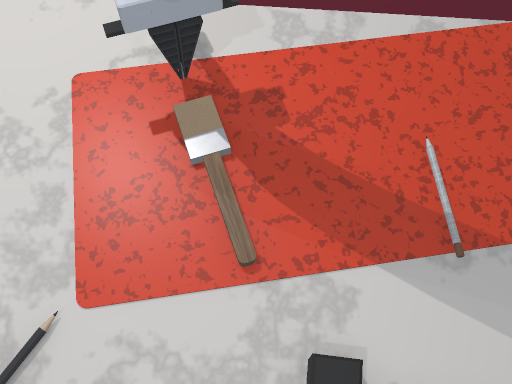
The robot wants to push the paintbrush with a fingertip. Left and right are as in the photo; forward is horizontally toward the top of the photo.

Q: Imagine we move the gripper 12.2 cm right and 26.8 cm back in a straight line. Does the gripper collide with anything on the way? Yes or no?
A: Yes
